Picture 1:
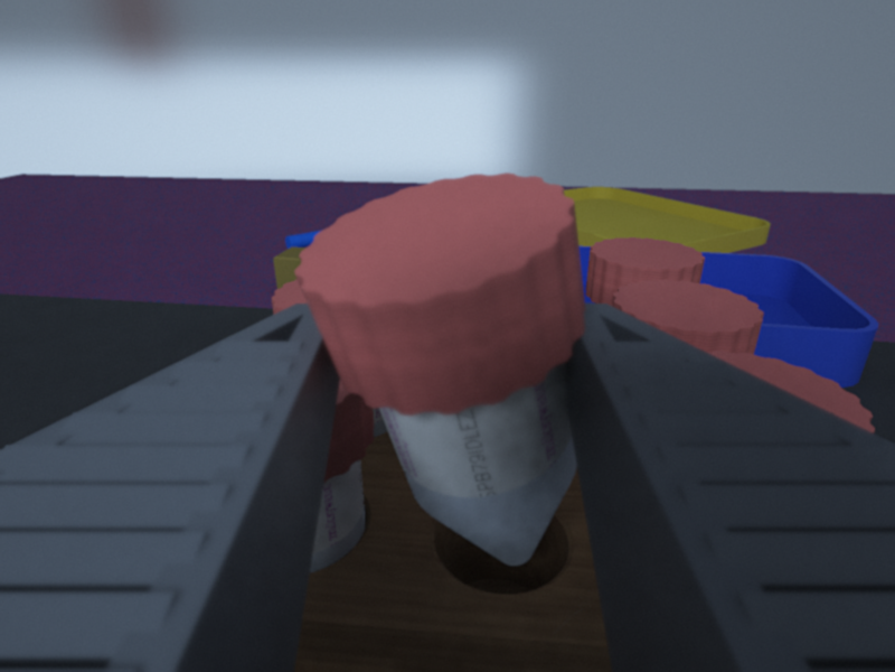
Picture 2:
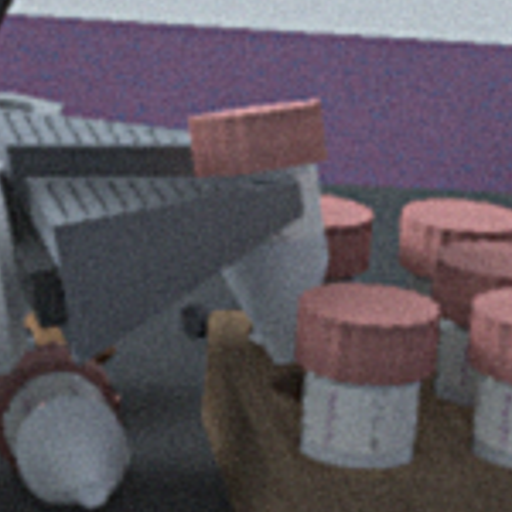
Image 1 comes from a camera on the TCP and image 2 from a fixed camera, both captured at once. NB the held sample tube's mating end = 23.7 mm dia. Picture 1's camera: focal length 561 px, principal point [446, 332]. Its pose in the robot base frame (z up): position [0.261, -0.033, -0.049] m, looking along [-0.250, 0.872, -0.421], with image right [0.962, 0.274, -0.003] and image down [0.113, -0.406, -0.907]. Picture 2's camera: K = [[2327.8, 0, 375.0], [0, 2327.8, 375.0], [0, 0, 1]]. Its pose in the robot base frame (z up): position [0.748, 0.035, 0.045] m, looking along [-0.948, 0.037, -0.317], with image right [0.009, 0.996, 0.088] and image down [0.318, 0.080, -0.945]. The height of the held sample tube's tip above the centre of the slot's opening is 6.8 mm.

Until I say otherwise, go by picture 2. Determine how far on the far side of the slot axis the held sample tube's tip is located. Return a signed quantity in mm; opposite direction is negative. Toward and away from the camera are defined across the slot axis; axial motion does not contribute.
-3.8

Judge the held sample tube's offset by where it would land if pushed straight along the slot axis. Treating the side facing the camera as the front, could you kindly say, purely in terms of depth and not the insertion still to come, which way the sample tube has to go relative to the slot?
Toward the back

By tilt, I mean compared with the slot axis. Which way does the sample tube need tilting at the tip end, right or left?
Left

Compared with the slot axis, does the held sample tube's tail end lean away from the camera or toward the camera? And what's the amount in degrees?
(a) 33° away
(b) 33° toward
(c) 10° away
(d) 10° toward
c

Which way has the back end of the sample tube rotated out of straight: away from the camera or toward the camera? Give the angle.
Away from the camera, 10°
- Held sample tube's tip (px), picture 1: [514, 548]
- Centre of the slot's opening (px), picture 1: [501, 534]
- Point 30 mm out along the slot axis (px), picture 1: [508, 390]
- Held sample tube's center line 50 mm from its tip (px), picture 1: [444, 279]
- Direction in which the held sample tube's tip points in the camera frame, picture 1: [0.22, 0.81, 0.55]
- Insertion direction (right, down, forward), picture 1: [0.00, 0.91, 0.42]
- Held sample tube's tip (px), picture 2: [287, 360]
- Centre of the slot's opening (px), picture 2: [327, 387]
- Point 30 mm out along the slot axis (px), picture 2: [338, 259]
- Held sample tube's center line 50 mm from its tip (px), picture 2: [258, 138]
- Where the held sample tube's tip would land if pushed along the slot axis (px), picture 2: [285, 389]
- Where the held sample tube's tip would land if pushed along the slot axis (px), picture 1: [512, 579]

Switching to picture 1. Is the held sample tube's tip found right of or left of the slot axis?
Right

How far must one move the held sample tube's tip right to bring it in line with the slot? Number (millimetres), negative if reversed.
-2.5

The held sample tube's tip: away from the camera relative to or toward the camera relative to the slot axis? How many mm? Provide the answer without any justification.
Toward, 9.7 mm

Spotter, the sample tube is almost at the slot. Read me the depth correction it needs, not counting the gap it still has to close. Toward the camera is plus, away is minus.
-9.7 mm

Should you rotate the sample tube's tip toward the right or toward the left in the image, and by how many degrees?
Toward the left, 11°

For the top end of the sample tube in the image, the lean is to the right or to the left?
left
